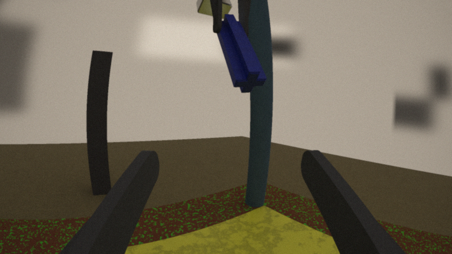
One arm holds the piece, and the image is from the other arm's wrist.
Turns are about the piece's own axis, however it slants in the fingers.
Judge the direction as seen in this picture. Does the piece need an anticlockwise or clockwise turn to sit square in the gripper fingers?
Clockwise
